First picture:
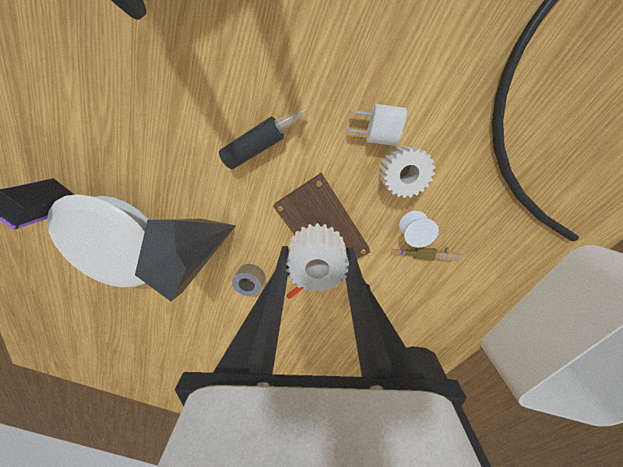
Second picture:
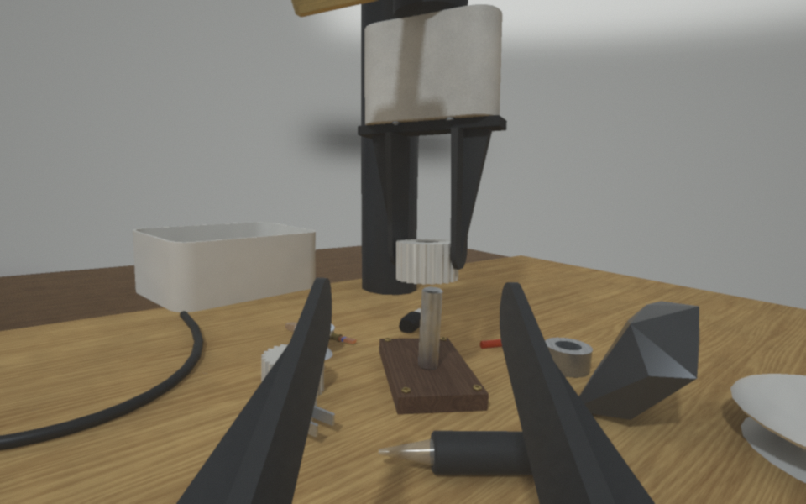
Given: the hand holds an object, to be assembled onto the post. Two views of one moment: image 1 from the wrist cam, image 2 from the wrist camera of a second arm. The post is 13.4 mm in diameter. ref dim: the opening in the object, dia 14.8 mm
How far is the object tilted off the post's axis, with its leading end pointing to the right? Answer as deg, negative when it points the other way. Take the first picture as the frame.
-4
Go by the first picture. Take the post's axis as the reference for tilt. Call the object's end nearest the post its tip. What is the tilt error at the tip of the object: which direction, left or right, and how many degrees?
Left, 4°
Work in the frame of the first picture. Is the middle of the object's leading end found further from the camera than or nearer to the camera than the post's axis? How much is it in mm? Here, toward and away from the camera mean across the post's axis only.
Nearer, 10.4 mm
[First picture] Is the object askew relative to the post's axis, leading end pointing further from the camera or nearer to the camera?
Nearer
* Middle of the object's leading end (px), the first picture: [317, 248]
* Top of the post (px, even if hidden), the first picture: [317, 253]
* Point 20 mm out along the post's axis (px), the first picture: [315, 269]
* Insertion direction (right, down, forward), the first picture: [0.08, -0.46, 0.89]
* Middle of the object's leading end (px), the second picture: [427, 278]
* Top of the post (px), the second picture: [432, 289]
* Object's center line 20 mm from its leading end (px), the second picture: [427, 246]
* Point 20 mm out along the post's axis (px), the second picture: [434, 258]
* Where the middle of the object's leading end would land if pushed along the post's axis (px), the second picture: [426, 292]
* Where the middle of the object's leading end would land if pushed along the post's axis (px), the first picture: [317, 241]
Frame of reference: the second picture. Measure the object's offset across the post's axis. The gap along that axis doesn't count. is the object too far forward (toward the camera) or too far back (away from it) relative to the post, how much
too far forward, 9.7 mm
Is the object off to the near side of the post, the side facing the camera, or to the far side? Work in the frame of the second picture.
near
